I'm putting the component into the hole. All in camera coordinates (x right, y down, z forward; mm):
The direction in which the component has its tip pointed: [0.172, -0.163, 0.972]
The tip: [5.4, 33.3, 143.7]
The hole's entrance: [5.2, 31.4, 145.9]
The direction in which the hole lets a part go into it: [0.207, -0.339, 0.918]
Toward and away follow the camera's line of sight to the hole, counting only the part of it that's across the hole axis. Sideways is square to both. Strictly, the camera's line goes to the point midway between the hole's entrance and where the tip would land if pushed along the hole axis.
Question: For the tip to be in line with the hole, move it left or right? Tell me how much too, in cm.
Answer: 0.10 cm left
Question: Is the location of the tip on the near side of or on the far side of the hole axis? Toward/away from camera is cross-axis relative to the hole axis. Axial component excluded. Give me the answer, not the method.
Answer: far side
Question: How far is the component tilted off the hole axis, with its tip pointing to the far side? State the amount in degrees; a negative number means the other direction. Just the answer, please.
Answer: 11
